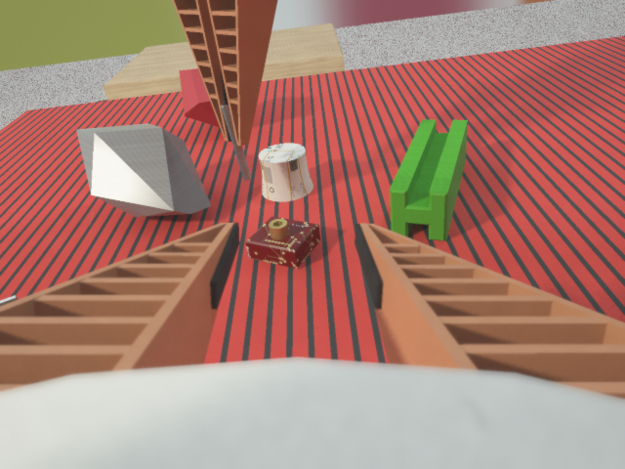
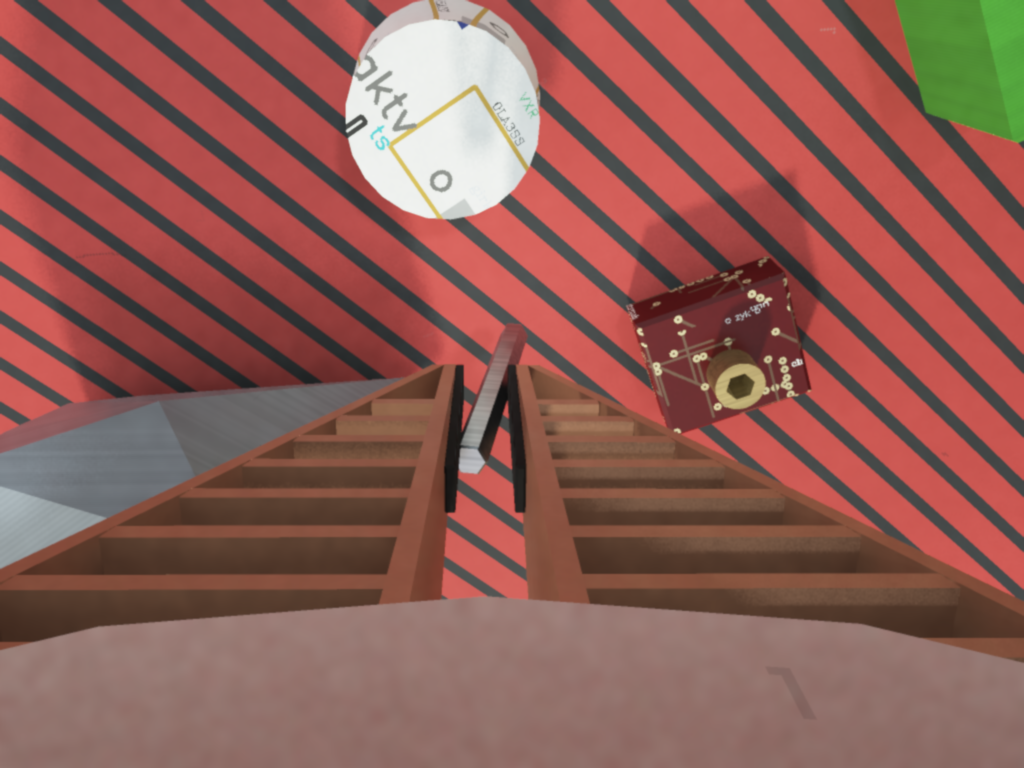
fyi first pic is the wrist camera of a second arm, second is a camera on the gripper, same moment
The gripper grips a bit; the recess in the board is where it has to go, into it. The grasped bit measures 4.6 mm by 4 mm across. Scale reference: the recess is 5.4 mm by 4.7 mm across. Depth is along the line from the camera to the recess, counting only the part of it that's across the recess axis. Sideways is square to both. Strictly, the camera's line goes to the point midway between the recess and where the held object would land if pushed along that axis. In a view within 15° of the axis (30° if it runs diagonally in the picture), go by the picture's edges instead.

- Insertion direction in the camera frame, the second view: [-0.05, -0.44, 0.90]
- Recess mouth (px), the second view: (740, 386)
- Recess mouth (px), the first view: (277, 223)
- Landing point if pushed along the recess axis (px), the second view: (512, 319)
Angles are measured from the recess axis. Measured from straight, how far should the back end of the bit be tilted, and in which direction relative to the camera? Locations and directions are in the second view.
5°, away from the camera
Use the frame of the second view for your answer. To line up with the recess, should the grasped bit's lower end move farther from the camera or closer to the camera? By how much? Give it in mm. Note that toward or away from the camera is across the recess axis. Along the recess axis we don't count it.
29.6 mm farther
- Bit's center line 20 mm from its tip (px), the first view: (237, 144)
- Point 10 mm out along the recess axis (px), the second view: (757, 412)
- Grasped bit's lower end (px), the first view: (247, 179)
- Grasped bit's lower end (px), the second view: (514, 334)
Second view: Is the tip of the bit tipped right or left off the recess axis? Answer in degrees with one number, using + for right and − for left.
10
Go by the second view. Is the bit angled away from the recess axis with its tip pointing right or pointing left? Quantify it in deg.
10° right
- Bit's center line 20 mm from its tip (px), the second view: (496, 385)
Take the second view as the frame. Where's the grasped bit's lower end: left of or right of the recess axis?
Left
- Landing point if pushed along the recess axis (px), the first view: (249, 189)
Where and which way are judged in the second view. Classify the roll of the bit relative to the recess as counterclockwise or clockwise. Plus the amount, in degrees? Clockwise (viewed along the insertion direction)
21° clockwise
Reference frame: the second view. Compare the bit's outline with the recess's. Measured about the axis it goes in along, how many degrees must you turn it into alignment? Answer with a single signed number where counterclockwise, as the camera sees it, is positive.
+21 degrees
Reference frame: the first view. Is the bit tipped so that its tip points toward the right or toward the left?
Its tip points toward the right.
